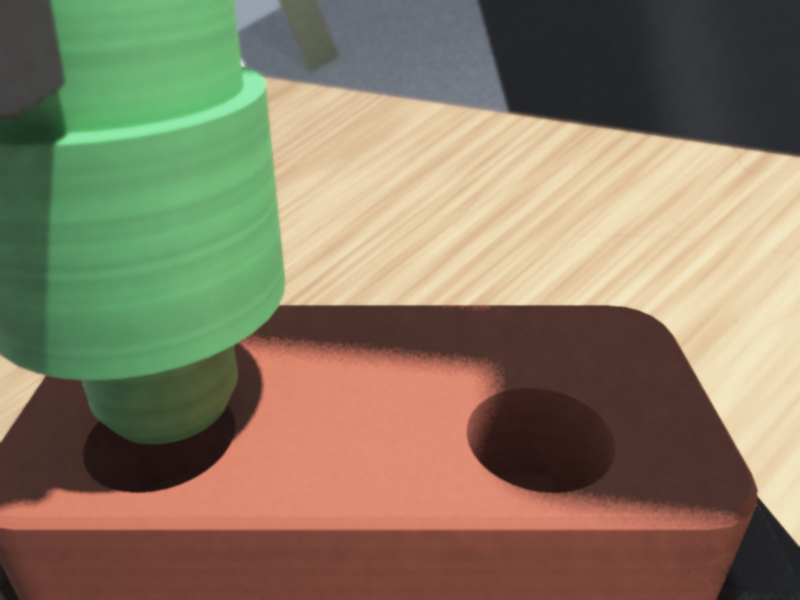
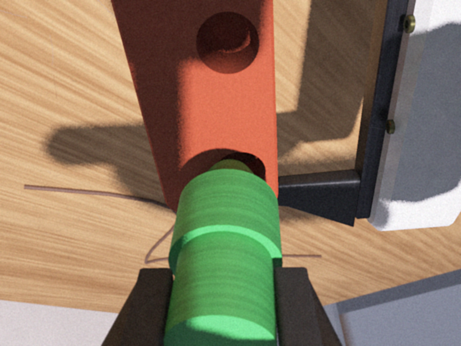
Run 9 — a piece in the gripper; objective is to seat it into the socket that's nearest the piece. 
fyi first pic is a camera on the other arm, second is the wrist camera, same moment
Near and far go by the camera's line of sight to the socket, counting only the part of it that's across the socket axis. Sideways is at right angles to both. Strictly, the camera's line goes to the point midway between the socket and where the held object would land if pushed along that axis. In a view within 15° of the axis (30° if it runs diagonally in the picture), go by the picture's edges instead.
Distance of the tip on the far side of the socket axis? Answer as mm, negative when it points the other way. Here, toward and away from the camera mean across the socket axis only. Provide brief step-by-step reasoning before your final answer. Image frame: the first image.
The first image: tip at [170, 404], socket at [161, 435]
The second image: tip at [230, 175], socket at [240, 172]
Let g be the gap along the axis, d the offset away from the first image's camera, and s the offset to the right in the first image
s ≈ 1.8 mm
In the first image it looks 3.2 mm out along the axis: 0.75 g + 0.66 d - 0.01 s = 3.2
In the second image it looks -3.4 mm across the axis (right is positive): -0.88 d - 0.47 s = -3.4
Solving: g = 1.7 mm, d = 2.9 mm
Answer: 2.9

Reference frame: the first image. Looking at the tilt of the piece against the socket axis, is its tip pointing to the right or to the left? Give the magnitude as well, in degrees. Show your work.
Tip at [170, 404]
30 mm back along its center line: [114, 159]
If it were straight, that would be at [110, 162]
The difference has a component of 4.5 px to the right
At about 11.33 px/mm, that's 4.5 / 11.33 = 0.4 mm
Its tail end leans asin(0.4 / 30) = 1° that way, so its tip points to the left
Answer: 1° left

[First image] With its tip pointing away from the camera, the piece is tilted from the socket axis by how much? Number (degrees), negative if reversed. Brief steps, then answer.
Tip at [170, 404]
30 mm back along its center line: [114, 159]
If it were straight, that would be at [110, 162]
The difference has a component of 3.2 px further from the camera
At about 3.79 px/mm, that's 3.2 / 3.79 = 0.8 mm
Its tail end leans asin(0.8 / 30) = 2° that way, so its tip points nearer to the camera
Answer: -2
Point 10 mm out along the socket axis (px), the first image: [143, 367]
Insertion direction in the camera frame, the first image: [0.00, 0.84, 0.55]
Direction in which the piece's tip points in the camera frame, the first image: [0.00, 0.85, 0.52]
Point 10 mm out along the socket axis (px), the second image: [241, 192]
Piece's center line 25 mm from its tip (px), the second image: [227, 232]
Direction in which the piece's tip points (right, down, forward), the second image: [0.04, -0.63, 0.78]
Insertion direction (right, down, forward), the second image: [0.01, -0.63, 0.78]
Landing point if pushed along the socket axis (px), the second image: [230, 172]
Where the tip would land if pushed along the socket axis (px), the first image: [172, 415]
